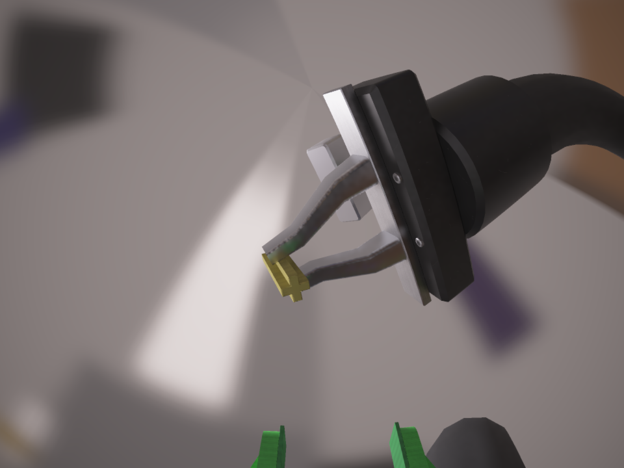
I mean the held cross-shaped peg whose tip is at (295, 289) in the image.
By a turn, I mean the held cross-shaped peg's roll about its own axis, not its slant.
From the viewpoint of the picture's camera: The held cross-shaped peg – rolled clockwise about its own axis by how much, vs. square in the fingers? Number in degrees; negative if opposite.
17

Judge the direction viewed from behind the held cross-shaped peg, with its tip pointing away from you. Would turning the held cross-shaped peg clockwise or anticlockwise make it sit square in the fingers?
clockwise

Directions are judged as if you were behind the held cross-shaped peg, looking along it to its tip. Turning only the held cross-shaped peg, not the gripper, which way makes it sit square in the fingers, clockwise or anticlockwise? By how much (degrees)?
clockwise, 17 degrees

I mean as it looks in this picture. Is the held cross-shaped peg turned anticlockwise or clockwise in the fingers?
clockwise

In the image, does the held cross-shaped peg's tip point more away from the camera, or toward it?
toward
